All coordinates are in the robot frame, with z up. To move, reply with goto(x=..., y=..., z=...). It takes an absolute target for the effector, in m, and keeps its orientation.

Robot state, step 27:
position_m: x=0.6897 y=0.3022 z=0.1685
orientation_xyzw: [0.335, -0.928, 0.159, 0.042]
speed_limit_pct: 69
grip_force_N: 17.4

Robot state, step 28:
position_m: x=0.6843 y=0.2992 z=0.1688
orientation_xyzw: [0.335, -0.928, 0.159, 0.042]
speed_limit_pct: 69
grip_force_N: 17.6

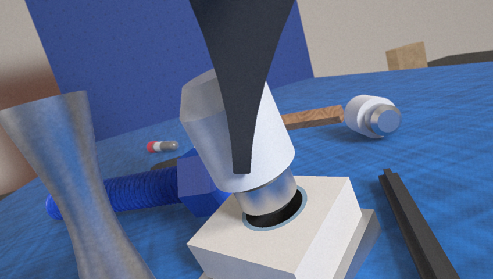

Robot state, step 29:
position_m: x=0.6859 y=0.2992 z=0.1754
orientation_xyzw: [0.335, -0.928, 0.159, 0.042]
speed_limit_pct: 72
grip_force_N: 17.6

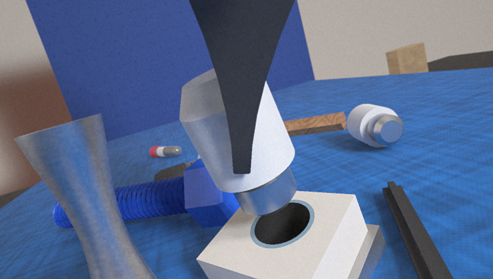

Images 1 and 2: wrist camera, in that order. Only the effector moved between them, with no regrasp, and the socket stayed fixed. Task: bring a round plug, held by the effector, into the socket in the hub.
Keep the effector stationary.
goto(x=0.6859, y=0.2992, z=0.1754)
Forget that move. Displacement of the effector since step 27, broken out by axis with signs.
x=-0.0038 y=-0.0030 z=0.0069
